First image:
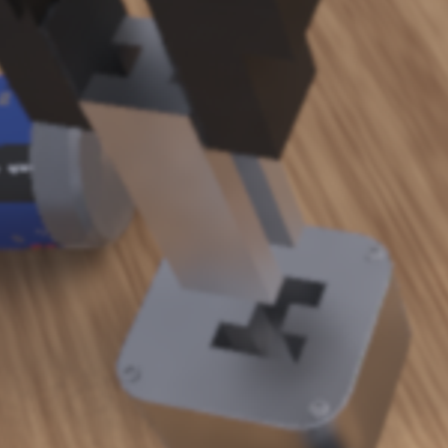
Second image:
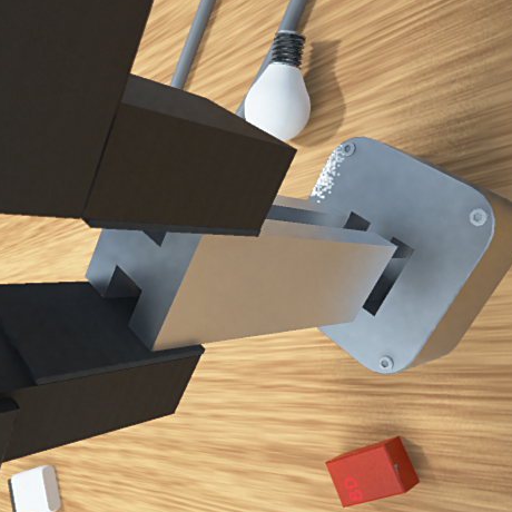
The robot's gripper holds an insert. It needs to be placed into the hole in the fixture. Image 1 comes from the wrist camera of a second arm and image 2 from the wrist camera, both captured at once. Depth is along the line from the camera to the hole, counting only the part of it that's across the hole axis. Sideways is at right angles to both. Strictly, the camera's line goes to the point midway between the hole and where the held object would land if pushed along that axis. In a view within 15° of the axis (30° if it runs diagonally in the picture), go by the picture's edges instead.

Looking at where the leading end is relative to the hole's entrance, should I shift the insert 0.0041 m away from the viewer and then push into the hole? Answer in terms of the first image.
Not yet. That move goes the wrong way. Move the insert 0.0041 m toward the viewer. Then guide it straight in.
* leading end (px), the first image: [244, 255]
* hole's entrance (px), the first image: [269, 314]
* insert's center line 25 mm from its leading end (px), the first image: [214, 191]
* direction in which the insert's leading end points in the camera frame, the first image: [0.09, 0.59, 0.80]
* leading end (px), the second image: [340, 261]
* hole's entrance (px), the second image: [362, 263]
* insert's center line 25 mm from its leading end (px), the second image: [283, 260]
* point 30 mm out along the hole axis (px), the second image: [304, 262]
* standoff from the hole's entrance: 0.0196 m
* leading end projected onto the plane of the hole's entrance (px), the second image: [376, 262]
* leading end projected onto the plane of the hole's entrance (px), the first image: [264, 300]
